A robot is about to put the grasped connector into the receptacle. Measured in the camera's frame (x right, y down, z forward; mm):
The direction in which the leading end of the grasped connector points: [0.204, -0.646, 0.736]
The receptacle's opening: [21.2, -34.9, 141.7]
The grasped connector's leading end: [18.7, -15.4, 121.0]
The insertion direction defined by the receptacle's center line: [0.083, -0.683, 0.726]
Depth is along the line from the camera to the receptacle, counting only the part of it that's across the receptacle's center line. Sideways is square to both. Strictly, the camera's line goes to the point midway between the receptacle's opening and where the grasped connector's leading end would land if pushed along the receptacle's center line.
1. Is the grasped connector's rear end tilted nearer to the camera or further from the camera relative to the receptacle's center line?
Nearer

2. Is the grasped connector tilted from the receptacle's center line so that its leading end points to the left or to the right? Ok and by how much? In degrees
6.6° right

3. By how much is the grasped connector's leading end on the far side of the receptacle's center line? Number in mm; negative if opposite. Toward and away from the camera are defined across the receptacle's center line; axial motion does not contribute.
0.0
